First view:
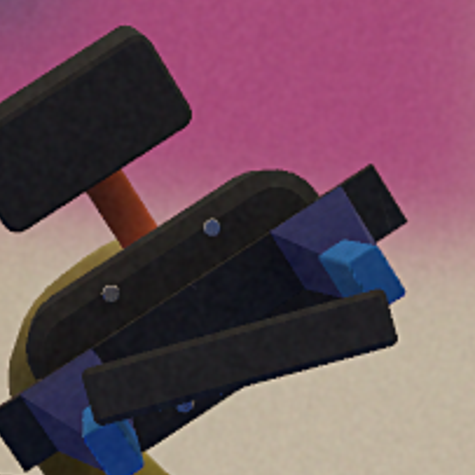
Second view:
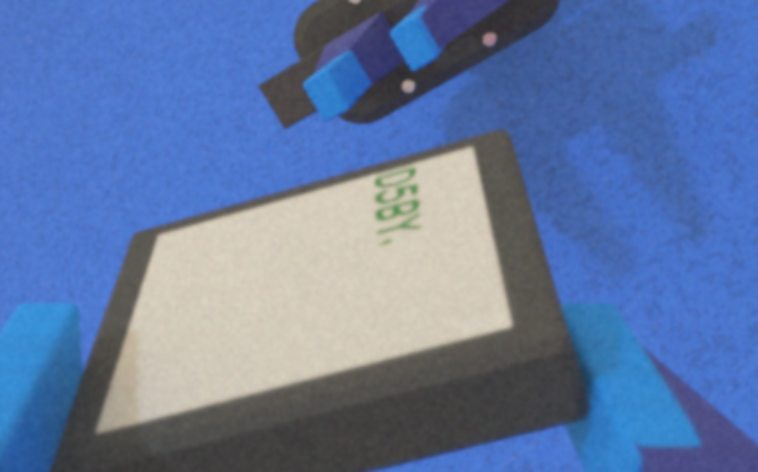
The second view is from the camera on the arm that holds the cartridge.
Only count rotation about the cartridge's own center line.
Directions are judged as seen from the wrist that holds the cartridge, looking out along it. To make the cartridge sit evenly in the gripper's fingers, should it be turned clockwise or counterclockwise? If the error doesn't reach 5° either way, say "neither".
Clockwise

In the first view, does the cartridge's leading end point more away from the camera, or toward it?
Toward
